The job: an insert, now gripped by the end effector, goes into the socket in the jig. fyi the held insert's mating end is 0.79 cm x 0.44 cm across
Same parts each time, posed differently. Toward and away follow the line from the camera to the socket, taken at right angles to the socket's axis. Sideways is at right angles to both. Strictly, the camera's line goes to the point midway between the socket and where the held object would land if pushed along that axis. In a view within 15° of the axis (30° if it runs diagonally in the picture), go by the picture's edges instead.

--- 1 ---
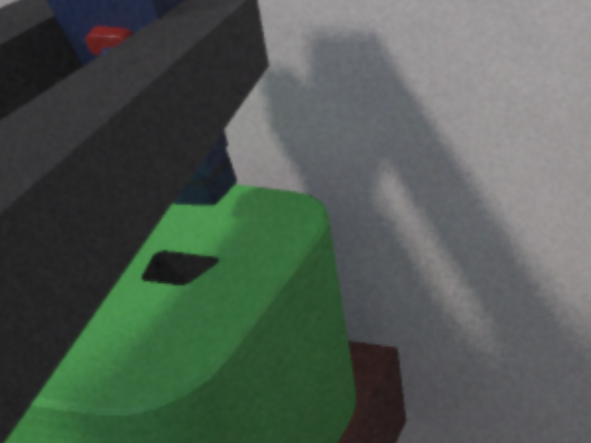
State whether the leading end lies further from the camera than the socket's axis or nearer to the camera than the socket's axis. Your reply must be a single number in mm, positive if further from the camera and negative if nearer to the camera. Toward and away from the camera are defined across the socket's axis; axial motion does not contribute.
4
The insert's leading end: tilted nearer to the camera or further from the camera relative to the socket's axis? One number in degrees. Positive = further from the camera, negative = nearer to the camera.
14
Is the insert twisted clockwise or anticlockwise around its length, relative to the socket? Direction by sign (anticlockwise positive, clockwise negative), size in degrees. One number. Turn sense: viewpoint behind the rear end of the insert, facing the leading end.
9
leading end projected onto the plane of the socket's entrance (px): (211, 235)

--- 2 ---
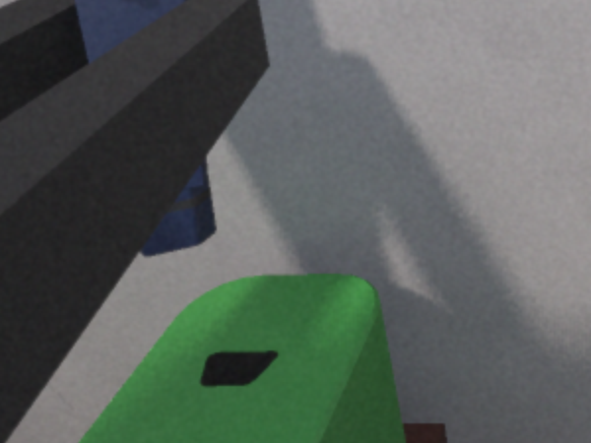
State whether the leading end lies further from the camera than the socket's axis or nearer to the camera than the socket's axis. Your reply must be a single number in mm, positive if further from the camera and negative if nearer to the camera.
-1
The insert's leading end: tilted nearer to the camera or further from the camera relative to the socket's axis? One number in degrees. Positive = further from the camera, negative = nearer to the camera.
-17
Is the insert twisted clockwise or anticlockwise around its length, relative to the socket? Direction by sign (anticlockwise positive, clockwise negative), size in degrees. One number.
26
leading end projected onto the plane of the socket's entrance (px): (214, 381)

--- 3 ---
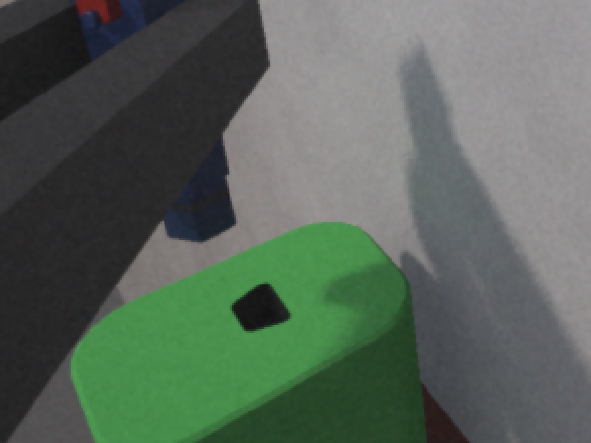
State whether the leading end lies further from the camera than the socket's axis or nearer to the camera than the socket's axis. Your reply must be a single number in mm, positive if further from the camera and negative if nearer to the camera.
-1
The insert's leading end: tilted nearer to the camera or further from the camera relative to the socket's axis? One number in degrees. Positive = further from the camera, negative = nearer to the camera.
-7
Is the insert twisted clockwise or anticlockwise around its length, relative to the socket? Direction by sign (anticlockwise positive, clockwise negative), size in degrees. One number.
29
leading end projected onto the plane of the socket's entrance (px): (222, 326)

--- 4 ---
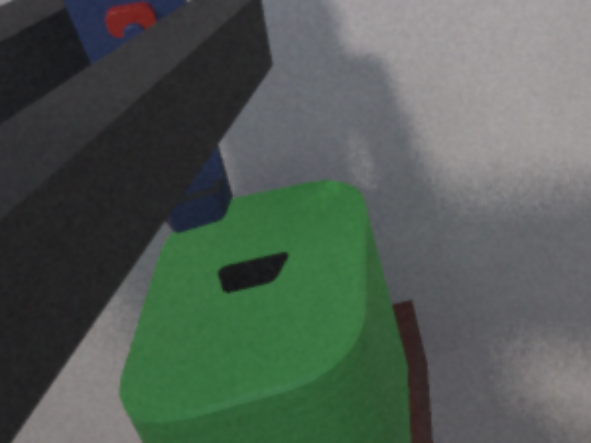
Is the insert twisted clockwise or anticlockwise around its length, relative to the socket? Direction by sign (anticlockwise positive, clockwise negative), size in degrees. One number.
12
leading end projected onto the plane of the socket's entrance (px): (225, 282)

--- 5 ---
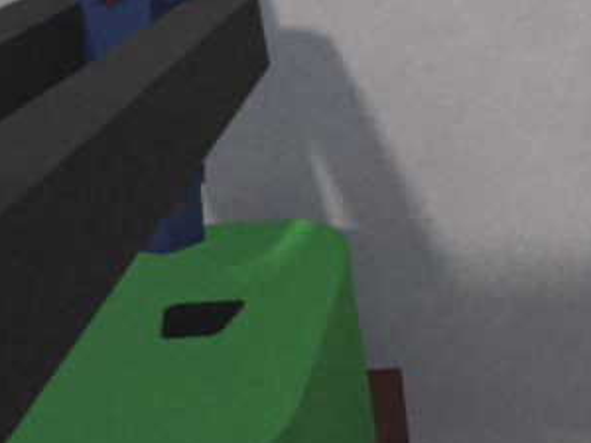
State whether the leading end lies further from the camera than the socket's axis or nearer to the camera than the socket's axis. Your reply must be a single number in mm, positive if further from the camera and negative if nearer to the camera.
3
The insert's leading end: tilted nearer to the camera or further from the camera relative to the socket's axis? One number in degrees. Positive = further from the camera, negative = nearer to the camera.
-17
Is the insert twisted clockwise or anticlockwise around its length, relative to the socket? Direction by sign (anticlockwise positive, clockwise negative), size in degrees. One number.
-22
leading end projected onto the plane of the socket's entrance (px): (179, 305)

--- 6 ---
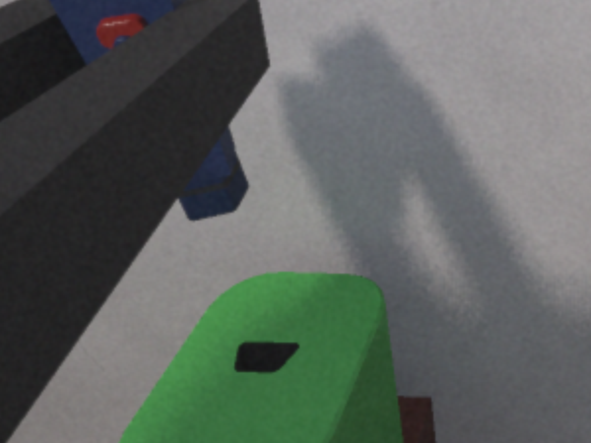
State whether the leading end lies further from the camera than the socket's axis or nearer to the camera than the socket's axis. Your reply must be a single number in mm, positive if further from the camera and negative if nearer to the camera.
-1
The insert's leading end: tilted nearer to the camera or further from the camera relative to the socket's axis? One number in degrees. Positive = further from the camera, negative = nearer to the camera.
6
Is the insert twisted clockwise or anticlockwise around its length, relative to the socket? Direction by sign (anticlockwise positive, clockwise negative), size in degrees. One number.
19
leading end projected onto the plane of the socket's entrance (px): (252, 368)

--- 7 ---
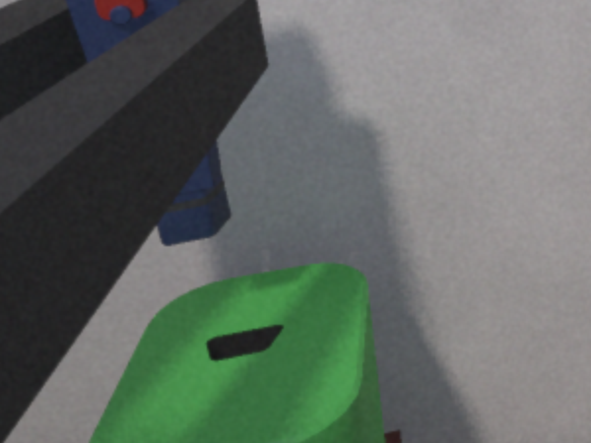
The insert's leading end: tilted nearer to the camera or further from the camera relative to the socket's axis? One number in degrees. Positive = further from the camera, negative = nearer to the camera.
4
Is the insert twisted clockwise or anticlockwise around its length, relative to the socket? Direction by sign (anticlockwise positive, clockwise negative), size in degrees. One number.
1
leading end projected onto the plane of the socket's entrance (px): (211, 348)

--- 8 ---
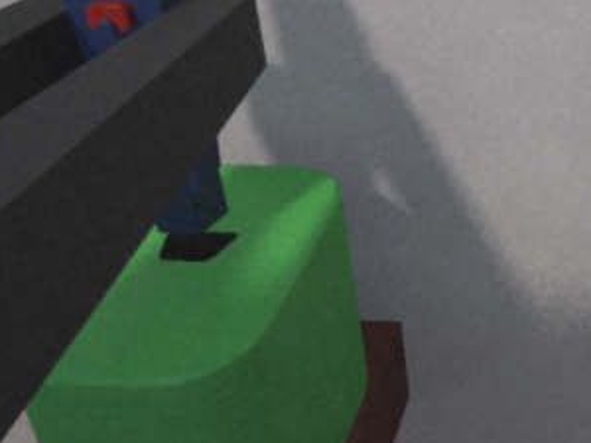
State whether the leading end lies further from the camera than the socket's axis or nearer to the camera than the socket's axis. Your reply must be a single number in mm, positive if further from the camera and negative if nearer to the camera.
0
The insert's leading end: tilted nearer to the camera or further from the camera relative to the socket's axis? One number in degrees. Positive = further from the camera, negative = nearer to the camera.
0
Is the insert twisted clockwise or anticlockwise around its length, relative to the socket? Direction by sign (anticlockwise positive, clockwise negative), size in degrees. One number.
0
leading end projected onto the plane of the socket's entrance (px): (194, 246)
